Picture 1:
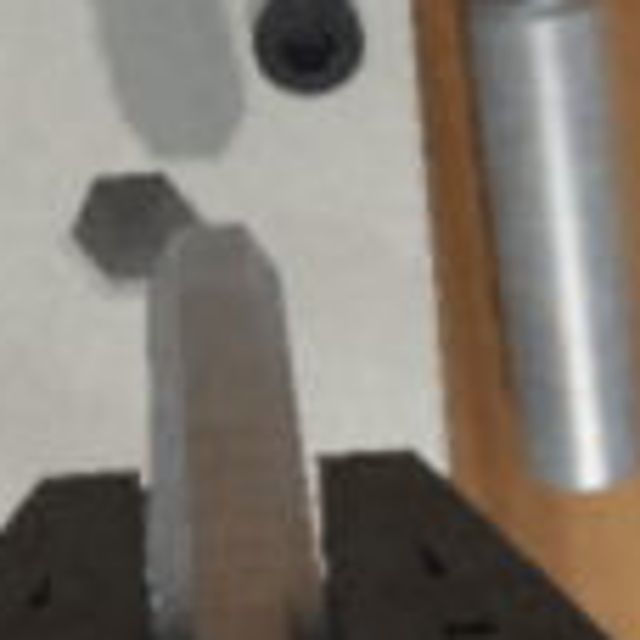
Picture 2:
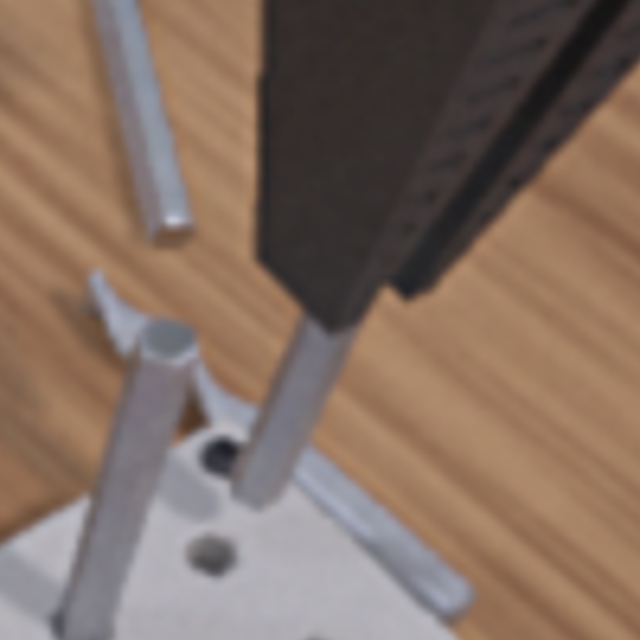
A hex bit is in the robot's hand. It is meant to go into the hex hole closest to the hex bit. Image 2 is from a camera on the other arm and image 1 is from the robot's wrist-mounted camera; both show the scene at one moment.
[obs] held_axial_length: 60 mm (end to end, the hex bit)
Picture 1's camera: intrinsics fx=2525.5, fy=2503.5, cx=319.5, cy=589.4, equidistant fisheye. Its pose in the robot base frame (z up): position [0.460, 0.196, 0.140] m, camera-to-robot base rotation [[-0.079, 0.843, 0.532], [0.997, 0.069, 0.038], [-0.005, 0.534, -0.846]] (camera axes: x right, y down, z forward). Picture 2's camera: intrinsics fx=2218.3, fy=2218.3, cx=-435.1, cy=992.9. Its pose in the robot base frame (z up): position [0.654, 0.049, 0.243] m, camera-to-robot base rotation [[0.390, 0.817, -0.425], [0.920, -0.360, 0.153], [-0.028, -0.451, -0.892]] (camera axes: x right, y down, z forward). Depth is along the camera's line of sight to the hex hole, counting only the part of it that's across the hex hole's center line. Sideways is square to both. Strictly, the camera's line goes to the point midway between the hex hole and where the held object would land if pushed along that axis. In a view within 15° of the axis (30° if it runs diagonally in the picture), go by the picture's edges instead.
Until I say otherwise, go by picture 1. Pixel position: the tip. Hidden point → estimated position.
(212, 274)

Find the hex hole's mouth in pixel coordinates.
(134, 232)

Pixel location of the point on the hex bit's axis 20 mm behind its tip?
(226, 457)

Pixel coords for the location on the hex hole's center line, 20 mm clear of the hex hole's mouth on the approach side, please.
(106, 398)

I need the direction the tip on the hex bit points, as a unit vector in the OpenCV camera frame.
[-0.07, -0.53, 0.84]

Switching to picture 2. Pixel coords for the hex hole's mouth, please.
(212, 551)

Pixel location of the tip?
(253, 492)

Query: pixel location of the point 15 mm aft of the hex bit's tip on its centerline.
(291, 408)

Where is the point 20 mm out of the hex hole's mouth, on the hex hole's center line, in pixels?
(251, 447)

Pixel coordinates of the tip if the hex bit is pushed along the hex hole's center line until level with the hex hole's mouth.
(238, 532)

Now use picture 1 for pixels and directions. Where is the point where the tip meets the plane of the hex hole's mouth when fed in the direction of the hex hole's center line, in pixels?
(218, 215)

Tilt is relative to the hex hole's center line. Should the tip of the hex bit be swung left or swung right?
It should be swung right.

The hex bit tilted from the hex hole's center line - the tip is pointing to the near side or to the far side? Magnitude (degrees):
1 deg to the far side

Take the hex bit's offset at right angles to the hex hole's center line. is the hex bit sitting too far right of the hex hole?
yes

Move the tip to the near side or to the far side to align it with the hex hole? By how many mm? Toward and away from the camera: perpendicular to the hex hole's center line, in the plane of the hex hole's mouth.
2 mm to the far side

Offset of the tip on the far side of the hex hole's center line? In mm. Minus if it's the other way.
-2

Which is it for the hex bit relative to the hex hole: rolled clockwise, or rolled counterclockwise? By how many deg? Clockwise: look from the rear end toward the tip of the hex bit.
3 deg clockwise

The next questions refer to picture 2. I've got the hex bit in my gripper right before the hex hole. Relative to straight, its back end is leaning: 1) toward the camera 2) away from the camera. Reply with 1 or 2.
2

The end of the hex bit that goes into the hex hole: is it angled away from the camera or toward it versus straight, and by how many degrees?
Toward the camera, 3°
